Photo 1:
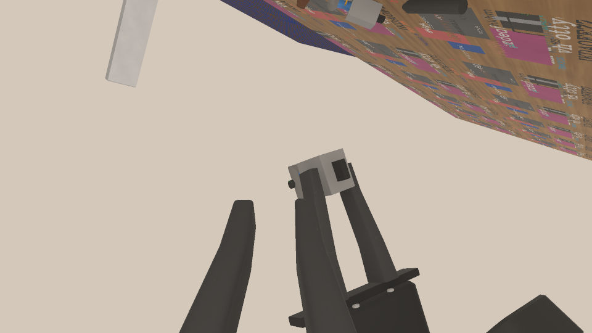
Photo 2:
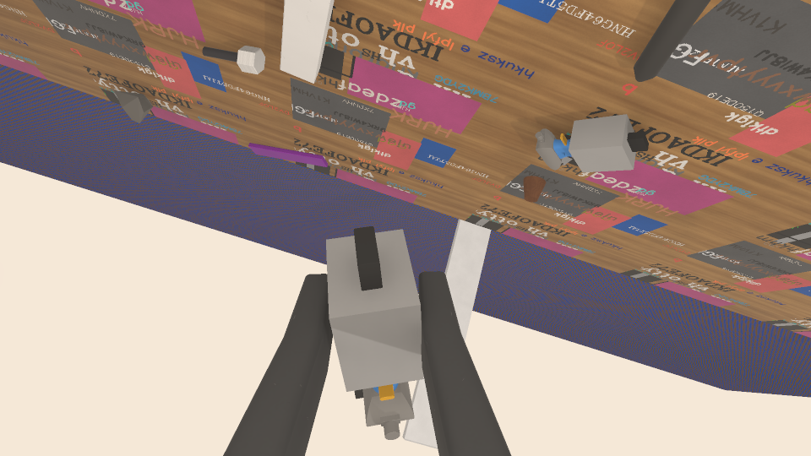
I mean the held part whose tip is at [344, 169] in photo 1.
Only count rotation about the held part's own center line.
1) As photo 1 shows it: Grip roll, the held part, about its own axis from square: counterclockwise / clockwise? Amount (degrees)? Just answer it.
counterclockwise, 8 deg
